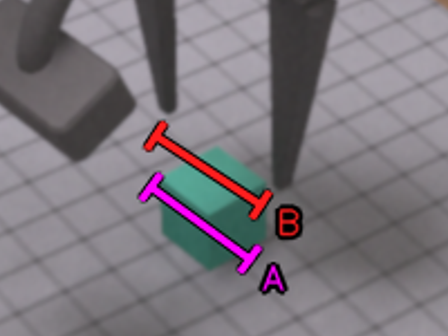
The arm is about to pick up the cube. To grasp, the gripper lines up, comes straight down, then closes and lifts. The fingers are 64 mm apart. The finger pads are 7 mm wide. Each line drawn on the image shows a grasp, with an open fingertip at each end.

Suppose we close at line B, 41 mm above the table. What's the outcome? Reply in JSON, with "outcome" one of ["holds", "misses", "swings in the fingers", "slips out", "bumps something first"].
{"outcome": "misses"}
